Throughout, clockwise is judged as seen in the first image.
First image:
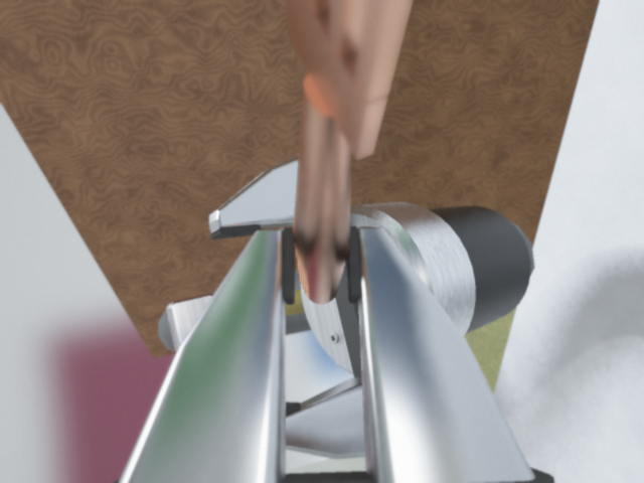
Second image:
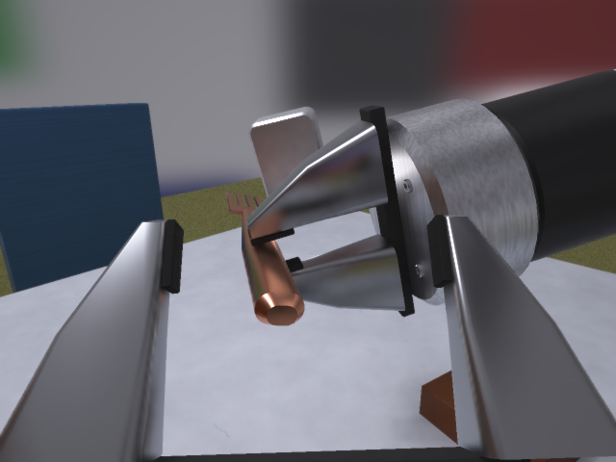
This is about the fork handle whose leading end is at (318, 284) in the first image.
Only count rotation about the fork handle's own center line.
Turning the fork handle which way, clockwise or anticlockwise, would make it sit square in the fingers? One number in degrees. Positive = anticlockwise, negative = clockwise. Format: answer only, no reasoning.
-24
